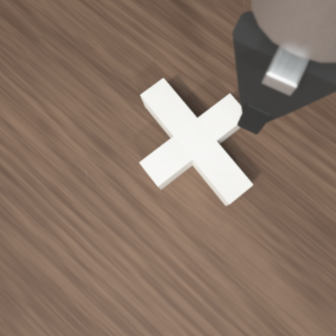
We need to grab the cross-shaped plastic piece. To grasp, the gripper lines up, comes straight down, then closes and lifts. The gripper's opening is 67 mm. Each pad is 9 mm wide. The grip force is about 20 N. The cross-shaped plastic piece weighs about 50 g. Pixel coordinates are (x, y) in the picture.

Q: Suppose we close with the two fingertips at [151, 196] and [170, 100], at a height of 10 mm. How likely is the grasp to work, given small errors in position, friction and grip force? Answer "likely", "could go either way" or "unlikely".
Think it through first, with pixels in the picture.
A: Way in: a finger hits the cross-shaped plastic piece at [164, 79].
Answer: unlikely
